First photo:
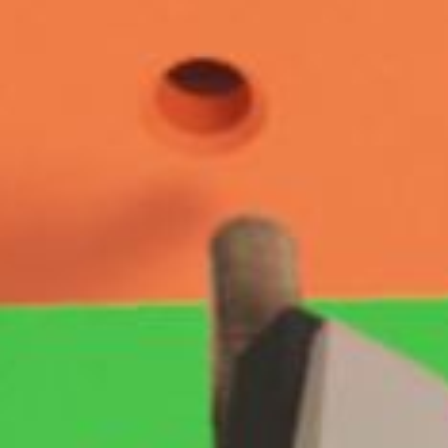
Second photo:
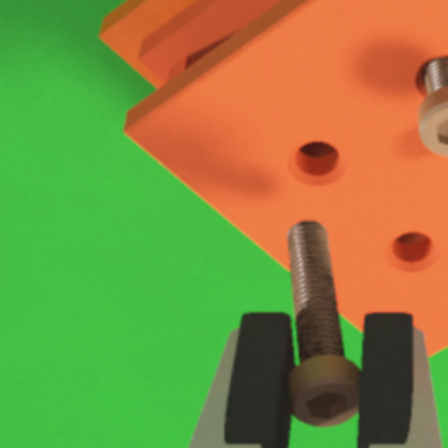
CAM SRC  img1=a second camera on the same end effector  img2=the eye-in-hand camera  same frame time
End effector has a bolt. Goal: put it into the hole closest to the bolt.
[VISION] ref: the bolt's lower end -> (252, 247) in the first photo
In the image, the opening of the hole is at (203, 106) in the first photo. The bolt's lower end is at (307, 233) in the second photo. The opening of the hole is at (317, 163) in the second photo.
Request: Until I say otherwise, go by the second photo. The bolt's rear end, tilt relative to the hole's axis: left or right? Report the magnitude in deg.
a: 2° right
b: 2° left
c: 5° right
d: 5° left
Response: c
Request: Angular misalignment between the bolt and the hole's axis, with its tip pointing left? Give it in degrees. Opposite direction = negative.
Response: 5
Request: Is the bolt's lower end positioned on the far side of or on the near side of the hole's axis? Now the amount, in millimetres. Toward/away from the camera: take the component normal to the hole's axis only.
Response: Far side, 4.6 mm
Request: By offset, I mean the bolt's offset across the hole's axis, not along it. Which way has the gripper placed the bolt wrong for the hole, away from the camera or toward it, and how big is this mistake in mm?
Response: Away from the camera, 4.6 mm.
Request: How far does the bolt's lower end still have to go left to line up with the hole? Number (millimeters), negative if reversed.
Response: -1.3
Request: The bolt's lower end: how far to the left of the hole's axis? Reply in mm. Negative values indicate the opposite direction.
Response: 1.3
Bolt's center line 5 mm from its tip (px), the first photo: (255, 304)
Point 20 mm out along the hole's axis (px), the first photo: (188, 349)
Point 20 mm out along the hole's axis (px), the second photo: (318, 280)
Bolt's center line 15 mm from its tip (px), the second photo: (318, 327)
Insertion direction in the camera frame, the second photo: [-0.08, -0.61, 0.79]
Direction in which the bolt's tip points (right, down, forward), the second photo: [-0.16, -0.61, 0.78]
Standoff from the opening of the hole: 7.6 mm
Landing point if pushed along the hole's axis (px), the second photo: (307, 192)
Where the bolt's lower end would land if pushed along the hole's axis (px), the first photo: (255, 161)
